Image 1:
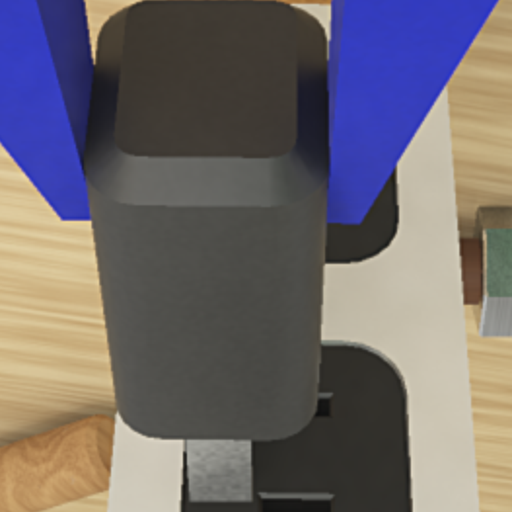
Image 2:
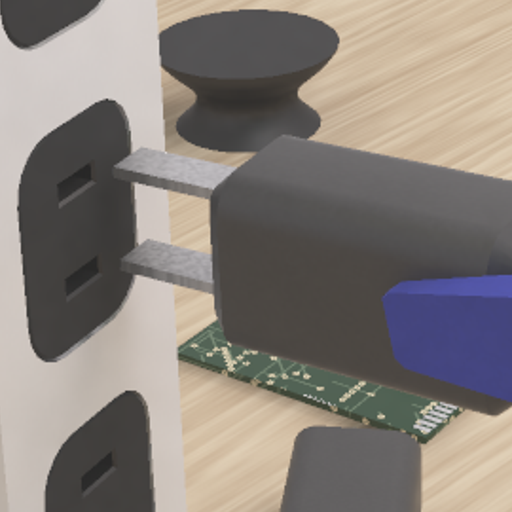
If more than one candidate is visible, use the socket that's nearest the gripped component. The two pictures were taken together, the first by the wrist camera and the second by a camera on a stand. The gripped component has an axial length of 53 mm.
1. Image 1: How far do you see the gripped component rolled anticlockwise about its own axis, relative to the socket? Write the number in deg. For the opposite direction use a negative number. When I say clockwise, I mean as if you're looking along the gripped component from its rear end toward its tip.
0
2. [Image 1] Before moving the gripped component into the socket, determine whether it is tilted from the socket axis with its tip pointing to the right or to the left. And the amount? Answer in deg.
0°
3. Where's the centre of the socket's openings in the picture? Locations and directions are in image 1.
[296, 454]
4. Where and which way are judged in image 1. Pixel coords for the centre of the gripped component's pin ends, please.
[222, 443]
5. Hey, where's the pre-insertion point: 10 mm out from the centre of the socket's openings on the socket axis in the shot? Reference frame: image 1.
[298, 401]
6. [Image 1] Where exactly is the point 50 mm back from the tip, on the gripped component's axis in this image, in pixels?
[209, 106]
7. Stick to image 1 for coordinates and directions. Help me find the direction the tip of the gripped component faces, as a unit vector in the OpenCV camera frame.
[0.00, 0.61, 0.79]
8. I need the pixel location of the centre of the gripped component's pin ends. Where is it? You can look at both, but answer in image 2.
[128, 208]
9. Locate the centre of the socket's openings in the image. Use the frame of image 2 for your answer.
[80, 230]
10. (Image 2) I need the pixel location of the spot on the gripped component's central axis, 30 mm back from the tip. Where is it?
[348, 260]
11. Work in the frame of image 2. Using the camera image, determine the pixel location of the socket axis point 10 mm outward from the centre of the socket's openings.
[150, 248]
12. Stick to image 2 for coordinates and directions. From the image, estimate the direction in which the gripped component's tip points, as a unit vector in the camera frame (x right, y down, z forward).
[-0.78, -0.16, 0.60]
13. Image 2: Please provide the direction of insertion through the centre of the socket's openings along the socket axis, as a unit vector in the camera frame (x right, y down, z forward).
[-0.78, -0.16, 0.60]
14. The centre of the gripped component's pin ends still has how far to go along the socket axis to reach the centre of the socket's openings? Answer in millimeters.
1.8 mm
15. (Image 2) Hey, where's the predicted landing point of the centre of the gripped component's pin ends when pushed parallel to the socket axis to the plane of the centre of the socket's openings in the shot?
[116, 205]
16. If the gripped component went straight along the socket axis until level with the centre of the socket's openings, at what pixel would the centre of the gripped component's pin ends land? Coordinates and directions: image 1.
[223, 453]
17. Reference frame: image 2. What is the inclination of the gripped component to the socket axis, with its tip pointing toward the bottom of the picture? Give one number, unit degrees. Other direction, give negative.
0
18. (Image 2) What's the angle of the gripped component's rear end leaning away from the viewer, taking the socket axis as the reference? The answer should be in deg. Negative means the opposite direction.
0
